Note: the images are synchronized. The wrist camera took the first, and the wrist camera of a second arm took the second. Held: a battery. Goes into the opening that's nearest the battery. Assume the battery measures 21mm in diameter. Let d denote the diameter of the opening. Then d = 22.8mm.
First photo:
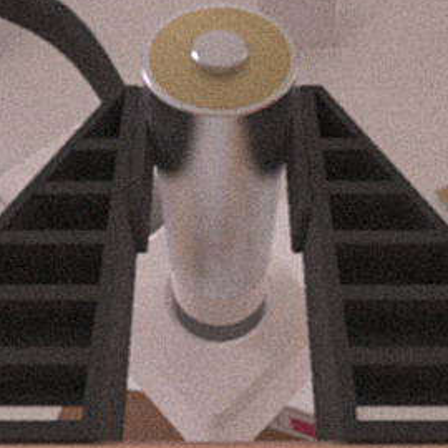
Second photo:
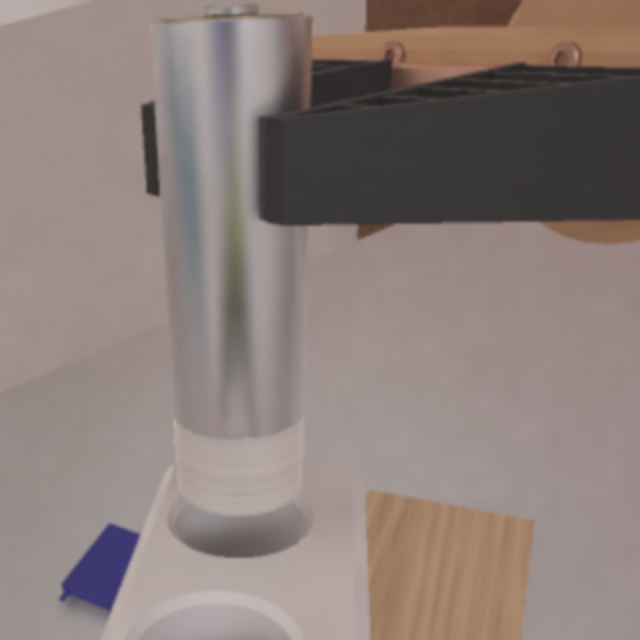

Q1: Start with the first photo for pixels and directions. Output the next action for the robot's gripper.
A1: It's lined up and straight, so push it straight in.
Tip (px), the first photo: [219, 280]
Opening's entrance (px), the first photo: [219, 292]
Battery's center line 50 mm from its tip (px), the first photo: [219, 145]
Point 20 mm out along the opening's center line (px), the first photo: [219, 251]
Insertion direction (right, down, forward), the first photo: [0.00, 0.59, 0.81]
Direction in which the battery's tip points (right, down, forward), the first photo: [0.00, 0.59, 0.81]
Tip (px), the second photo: [239, 484]
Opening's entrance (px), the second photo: [240, 515]
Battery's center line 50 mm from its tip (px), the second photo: [233, 177]
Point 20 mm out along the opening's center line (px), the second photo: [238, 411]
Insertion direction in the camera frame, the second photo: [0.03, 0.87, 0.48]
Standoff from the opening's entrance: 6.2 mm
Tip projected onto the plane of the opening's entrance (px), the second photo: [240, 515]
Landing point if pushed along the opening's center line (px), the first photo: [219, 292]
